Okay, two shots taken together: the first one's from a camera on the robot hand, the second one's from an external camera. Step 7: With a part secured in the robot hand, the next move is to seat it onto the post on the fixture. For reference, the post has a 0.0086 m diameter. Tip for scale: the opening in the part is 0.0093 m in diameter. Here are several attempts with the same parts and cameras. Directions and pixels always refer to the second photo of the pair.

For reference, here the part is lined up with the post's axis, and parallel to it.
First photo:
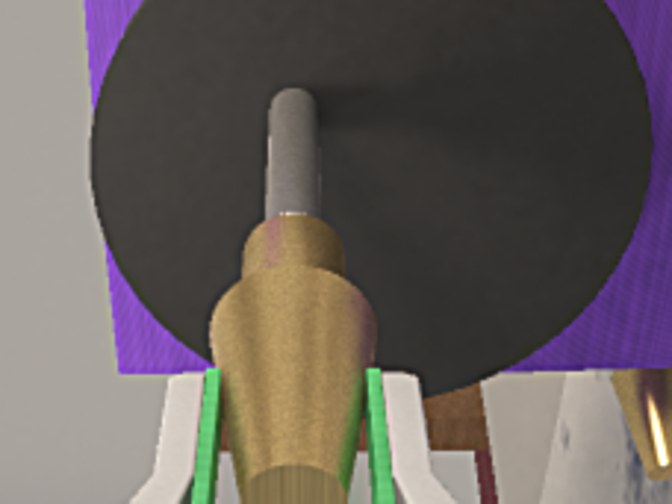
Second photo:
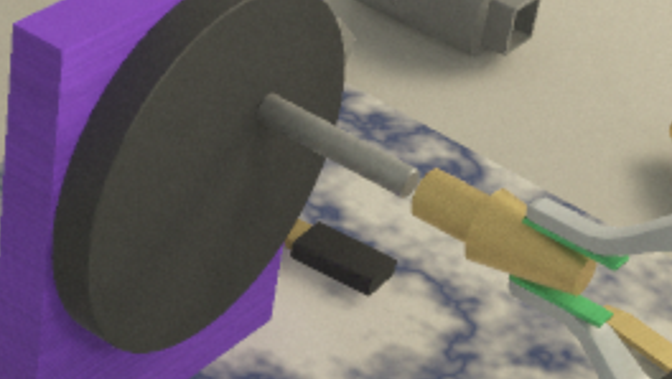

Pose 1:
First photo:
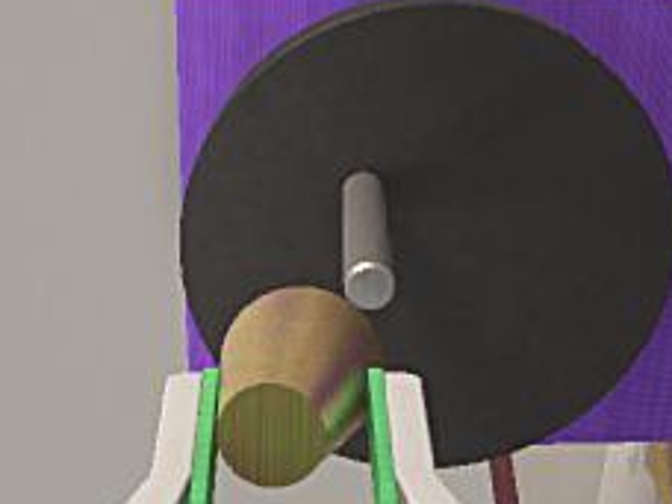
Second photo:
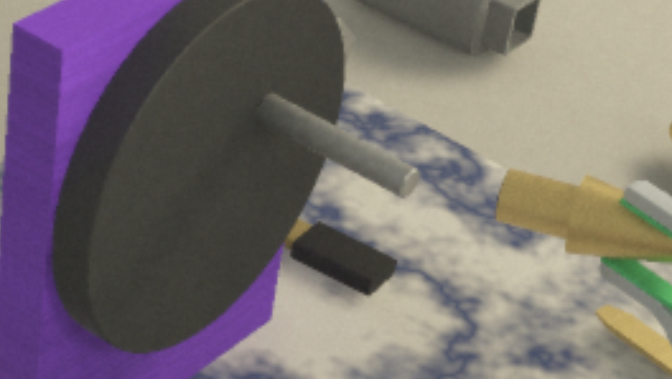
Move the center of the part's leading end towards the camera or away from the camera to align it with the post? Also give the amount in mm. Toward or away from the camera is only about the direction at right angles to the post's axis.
away, 2.4 mm

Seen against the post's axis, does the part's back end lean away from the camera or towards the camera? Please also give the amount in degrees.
away, 10°
